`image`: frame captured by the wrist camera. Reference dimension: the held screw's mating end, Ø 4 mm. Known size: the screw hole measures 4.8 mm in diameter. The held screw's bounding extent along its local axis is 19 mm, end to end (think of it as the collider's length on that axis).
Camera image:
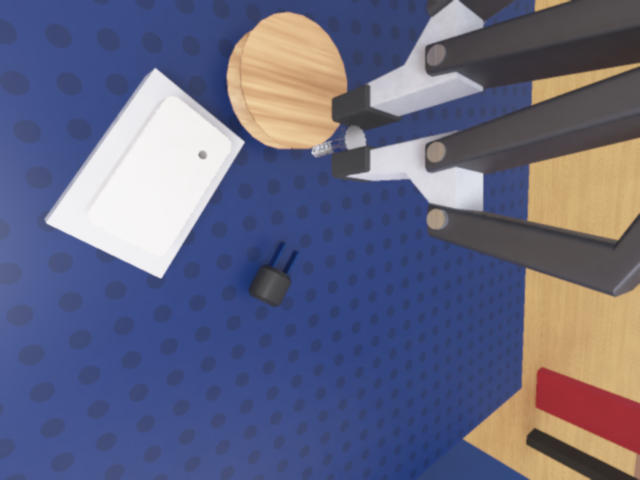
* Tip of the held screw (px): (315, 151)
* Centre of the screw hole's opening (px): (202, 154)
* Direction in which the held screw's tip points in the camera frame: [-0.66, 0.00, 0.75]
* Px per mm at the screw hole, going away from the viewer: 1.9
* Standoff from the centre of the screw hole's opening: 86.0 mm
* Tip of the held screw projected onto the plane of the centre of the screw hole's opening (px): (217, 159)

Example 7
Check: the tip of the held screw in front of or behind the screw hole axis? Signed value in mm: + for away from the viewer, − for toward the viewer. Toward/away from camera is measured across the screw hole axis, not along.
7.4

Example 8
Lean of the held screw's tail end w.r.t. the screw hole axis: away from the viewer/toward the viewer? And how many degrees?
Away, 6°

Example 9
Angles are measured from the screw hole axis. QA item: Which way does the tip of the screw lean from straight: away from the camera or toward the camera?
The tip leans 6° toward the camera.

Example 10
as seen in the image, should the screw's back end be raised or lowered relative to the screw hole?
it should be lowered.

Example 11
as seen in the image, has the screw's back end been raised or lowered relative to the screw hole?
it's been raised.
